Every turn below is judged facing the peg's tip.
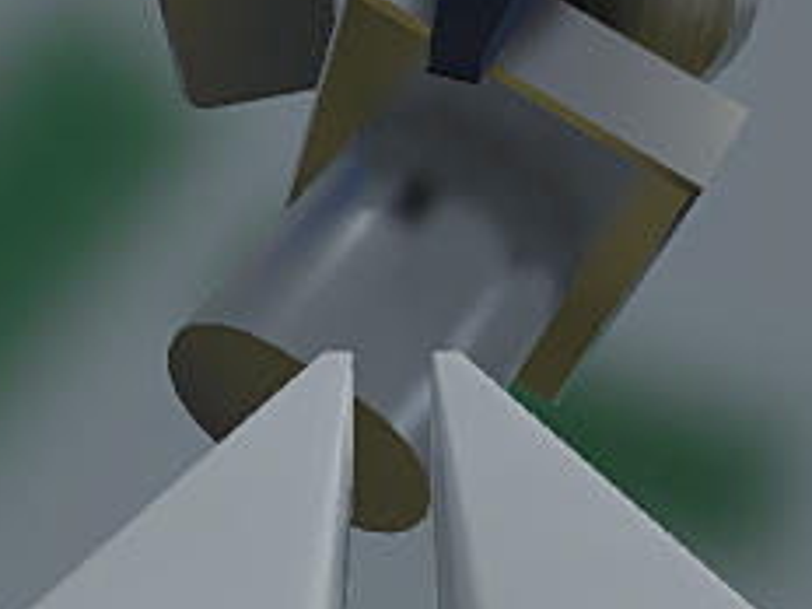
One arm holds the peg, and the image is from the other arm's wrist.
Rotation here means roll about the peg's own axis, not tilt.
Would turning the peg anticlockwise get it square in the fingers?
Yes
